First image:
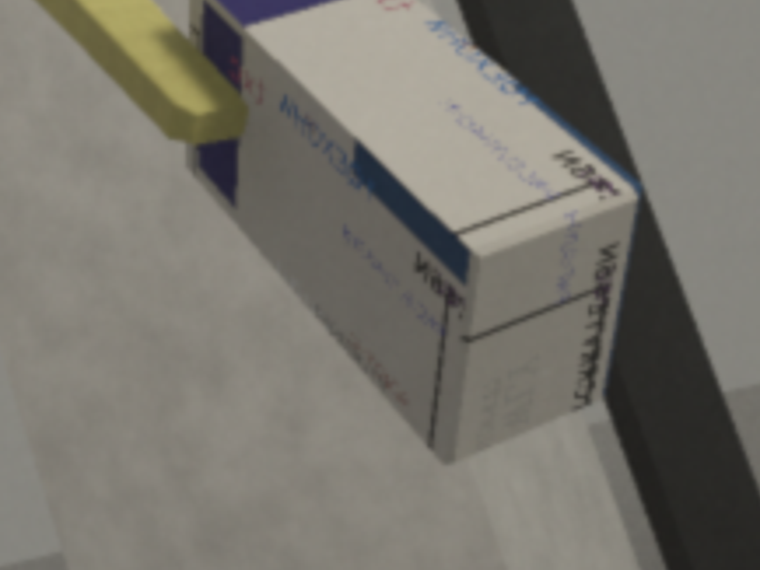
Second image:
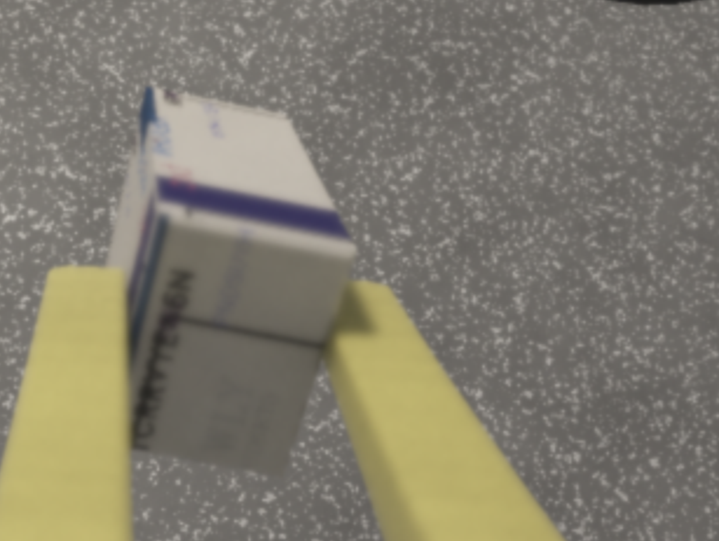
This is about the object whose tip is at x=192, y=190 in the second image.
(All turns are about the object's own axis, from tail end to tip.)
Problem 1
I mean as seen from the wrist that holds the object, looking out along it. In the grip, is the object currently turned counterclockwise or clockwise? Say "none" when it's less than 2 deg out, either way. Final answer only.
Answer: Clockwise
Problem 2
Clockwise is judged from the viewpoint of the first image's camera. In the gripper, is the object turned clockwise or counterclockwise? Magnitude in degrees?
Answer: Counterclockwise, 8.8 deg
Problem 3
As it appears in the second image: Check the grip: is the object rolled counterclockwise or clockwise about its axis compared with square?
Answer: Clockwise
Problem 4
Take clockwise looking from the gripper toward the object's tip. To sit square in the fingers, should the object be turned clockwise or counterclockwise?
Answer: Counterclockwise
